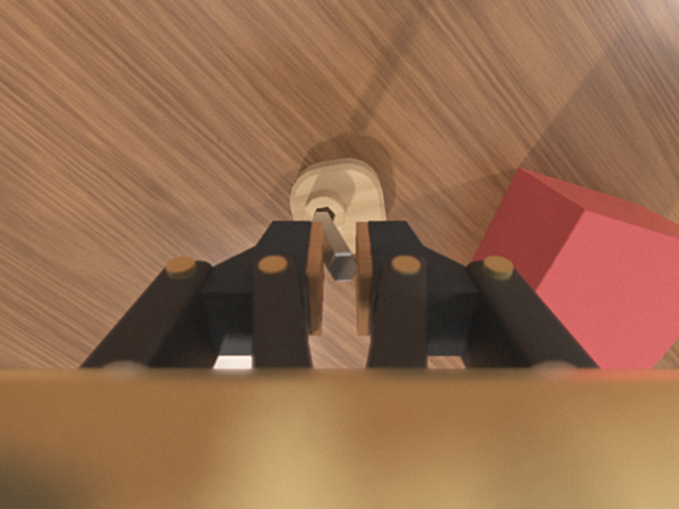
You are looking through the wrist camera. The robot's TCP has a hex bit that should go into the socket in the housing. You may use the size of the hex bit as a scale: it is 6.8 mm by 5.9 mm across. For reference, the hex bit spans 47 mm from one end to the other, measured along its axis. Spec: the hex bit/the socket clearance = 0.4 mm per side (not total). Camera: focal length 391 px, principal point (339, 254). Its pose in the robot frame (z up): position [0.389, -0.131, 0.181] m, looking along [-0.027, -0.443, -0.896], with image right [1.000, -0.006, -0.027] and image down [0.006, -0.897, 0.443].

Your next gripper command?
Swing the hex bit's back end 7° left and 12° away from the camera, pivoting on its tip. Roll it 10° counterclockwise, as seen from its back end. Move the hex bit 0.5 mm right and 1.4 mm away from the camera. Then guide it straight in.

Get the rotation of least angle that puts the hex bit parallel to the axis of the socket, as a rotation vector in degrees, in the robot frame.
[10, -9, 0]

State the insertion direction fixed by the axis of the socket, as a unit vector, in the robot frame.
[0.00, 0.00, -1.00]

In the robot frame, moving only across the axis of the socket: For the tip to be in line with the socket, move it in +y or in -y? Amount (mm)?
-y, 1.4 mm

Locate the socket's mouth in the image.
(324, 216)

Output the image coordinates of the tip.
(321, 221)

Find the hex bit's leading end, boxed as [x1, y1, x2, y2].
[312, 213, 330, 229]

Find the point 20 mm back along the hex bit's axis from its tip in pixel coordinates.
(328, 236)

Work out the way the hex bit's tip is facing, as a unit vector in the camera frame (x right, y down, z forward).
[-0.13, -0.28, 0.95]

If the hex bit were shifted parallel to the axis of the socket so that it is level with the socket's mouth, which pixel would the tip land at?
(323, 212)

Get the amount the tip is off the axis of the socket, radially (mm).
1.5 mm
